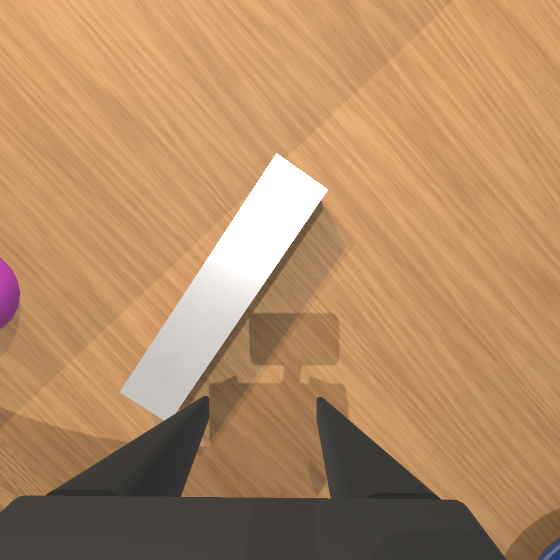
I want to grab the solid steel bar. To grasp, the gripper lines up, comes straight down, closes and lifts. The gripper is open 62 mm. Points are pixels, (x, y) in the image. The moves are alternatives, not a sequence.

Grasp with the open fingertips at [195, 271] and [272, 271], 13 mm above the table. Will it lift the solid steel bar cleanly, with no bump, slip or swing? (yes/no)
no

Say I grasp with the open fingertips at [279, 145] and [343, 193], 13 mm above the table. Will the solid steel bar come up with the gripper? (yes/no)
no
